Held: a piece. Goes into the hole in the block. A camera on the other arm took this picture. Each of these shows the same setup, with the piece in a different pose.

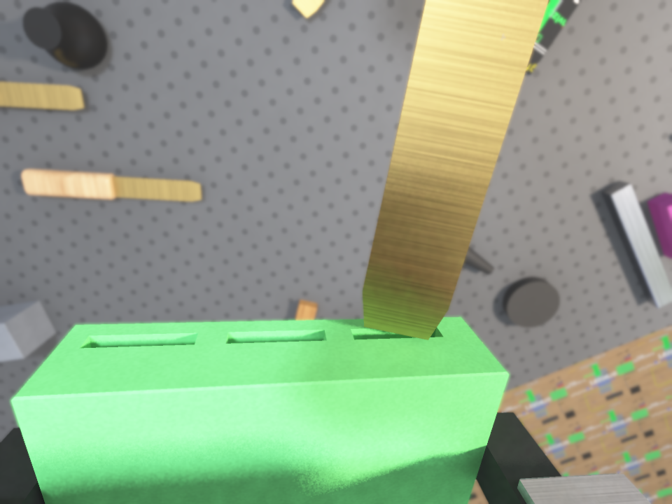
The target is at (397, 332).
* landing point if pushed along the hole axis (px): (395, 337)
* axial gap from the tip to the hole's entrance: 0.14 cm

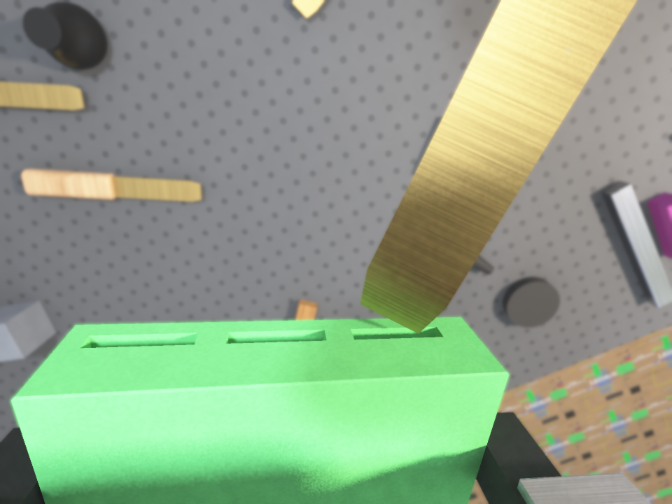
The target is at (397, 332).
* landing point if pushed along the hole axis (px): (386, 333)
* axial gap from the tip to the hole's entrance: 0.38 cm

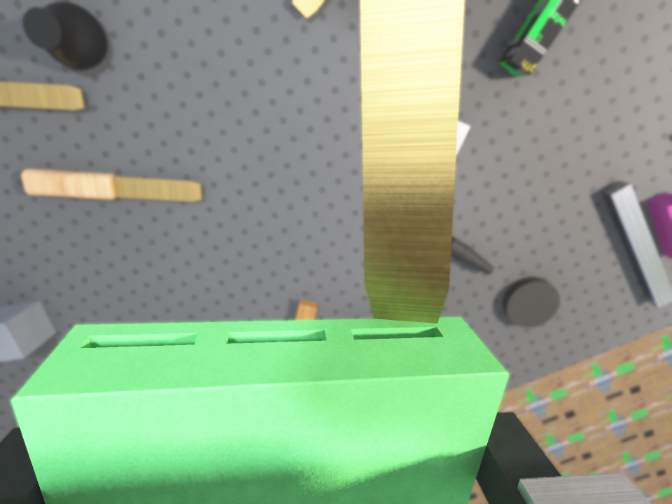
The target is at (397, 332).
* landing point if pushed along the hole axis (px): (403, 329)
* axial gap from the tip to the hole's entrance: 0.24 cm

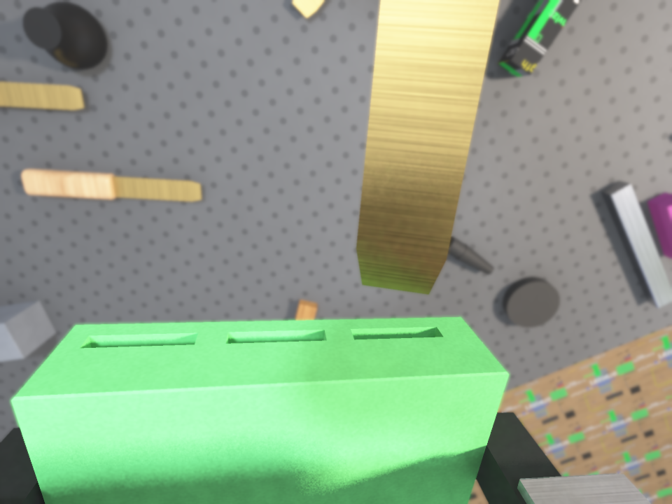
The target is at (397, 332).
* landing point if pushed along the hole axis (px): (388, 332)
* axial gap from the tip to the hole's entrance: 1.06 cm

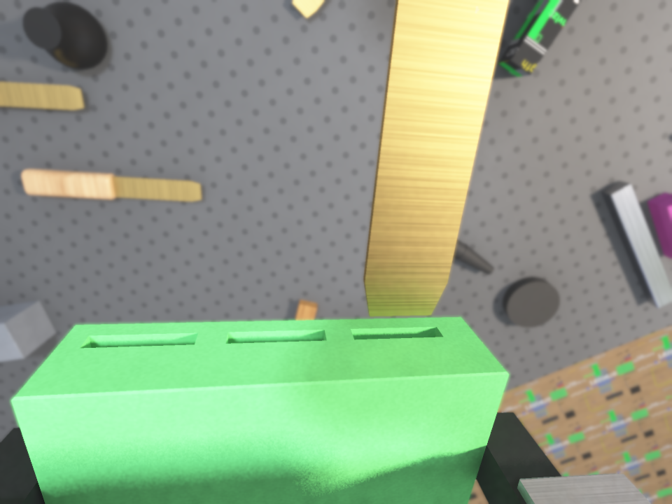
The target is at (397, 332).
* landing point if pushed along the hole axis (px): (397, 332)
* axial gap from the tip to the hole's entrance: 0.45 cm

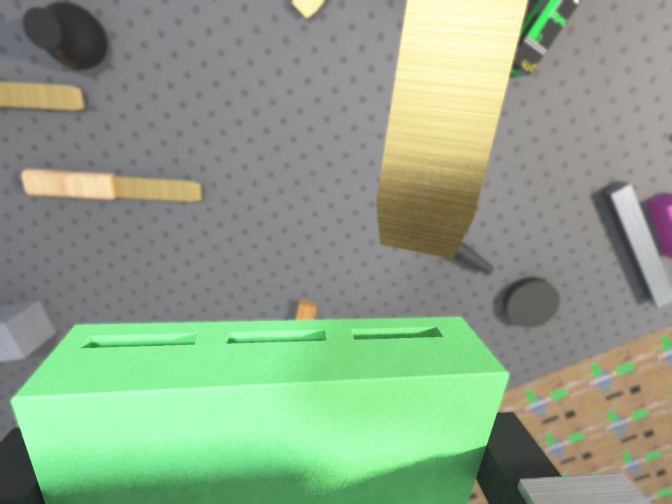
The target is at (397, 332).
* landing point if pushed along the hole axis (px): (400, 339)
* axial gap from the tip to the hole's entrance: 2.01 cm

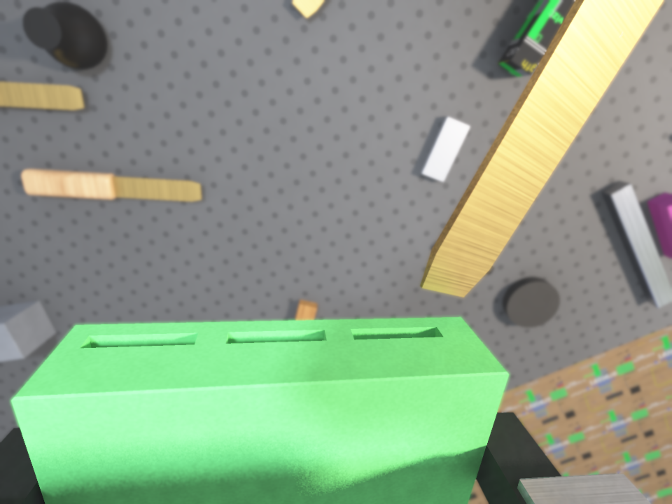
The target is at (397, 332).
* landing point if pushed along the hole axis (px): (434, 328)
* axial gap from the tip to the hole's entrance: 0.92 cm

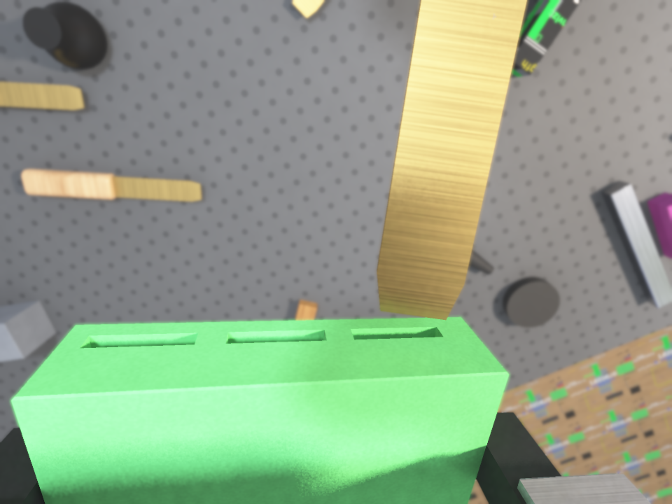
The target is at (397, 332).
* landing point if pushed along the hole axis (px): (408, 339)
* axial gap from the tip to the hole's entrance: 0.59 cm
